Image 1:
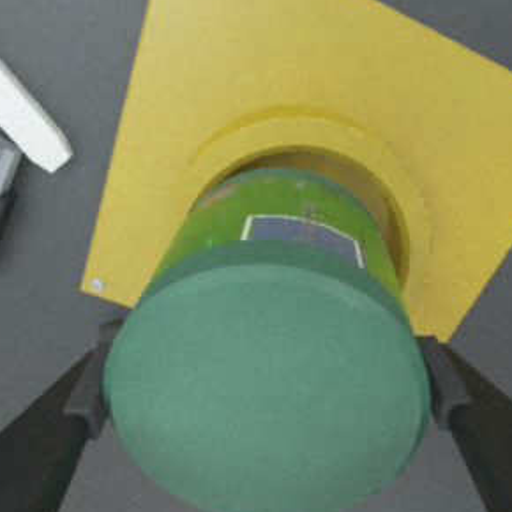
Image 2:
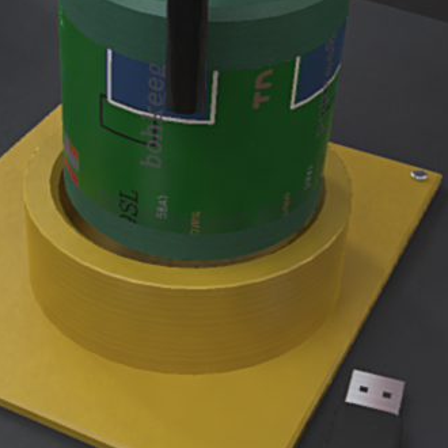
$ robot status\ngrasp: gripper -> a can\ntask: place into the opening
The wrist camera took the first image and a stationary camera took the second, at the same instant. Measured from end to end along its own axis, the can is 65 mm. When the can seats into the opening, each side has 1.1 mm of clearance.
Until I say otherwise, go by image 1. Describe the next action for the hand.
Tilt the can's back end 3 deg right, pivoting on its leading end. Move the can 4.4 mm right and 1.1 mm closer to the camera. Then slide it straight in.
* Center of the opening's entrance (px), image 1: (294, 266)
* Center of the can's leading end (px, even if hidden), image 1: (280, 274)
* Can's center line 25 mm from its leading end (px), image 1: (275, 316)
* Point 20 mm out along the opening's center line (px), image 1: (297, 296)
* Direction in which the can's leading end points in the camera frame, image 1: [0.04, -0.55, 0.84]
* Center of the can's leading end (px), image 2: (192, 178)
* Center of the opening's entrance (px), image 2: (187, 178)
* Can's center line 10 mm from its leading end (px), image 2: (194, 146)
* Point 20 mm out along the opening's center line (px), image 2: (190, 110)
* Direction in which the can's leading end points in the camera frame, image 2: [-0.02, 0.78, 0.62]
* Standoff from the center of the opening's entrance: 3.2 mm
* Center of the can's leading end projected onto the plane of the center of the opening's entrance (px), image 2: (191, 189)
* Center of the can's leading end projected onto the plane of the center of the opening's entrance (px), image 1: (280, 270)
